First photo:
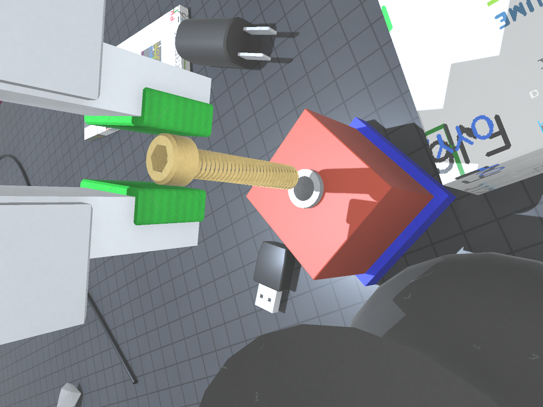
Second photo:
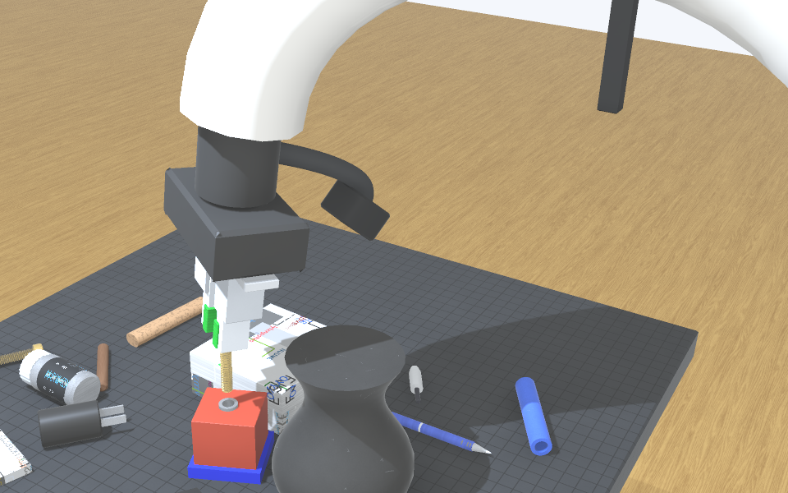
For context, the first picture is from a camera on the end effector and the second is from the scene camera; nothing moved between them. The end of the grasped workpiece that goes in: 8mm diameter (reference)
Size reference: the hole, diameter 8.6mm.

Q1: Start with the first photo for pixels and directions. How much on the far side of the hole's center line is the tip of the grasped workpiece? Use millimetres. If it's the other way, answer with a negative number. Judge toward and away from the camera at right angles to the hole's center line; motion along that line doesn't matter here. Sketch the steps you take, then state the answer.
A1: The first photo: tip at (289, 177), hole at (303, 188)
The second photo: tip at (227, 389), hole at (228, 403)
Let g be the gap along the axis, d the offset away from the first photo's camera, and s the offset downward in the first photo
s ≈ -2.8 mm
In the first photo it looks 5.1 mm out along the axis: 0.59 g + 0.81 d + 0.01 s = 5.1
In the second photo it looks 9.4 mm out along the axis: 0.82 g - 0.16 d - 0.56 s = 9.4
Solving: g = 9.4 mm, d = -0.5 mm
=> -0.5

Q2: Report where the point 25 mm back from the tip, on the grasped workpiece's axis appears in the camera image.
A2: (235, 169)

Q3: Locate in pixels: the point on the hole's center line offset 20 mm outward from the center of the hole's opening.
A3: (265, 182)

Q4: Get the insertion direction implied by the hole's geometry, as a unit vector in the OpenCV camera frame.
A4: [0.64, 0.06, 0.76]

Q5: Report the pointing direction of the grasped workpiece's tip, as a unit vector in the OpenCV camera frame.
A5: [0.65, 0.04, 0.76]

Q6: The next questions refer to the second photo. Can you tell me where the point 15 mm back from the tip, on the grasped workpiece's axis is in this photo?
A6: (226, 371)

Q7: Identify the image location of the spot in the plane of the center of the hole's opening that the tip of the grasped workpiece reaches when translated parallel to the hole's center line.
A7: (227, 400)

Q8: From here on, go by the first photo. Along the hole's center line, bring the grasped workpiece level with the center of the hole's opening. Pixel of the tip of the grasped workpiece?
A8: (306, 180)

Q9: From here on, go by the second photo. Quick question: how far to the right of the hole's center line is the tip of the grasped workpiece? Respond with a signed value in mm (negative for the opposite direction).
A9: -0.2
